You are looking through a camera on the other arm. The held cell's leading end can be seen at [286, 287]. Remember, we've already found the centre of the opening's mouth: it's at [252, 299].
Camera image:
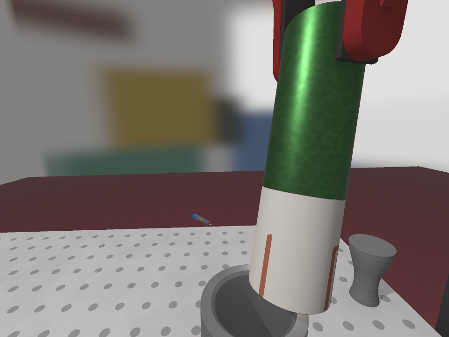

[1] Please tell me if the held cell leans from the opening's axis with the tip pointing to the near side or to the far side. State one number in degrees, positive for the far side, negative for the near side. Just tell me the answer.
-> -14
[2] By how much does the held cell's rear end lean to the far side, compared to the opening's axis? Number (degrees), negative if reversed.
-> 14
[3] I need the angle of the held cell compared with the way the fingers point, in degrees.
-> 15
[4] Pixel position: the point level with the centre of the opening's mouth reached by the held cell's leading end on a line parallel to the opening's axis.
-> [285, 303]
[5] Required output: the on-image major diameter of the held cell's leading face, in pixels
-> 86
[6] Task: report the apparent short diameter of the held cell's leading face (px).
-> 39
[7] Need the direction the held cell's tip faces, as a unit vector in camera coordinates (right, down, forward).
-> [-0.15, 0.99, 0.00]
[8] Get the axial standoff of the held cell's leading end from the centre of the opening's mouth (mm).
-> 5.1
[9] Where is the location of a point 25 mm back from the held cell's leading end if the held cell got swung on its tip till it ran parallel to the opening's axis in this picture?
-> [293, 200]
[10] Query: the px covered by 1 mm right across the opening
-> 3.6
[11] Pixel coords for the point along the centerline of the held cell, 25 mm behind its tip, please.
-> [300, 196]
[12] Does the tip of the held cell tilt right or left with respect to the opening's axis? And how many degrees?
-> 5° left
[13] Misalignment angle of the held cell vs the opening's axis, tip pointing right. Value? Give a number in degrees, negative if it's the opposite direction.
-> -5
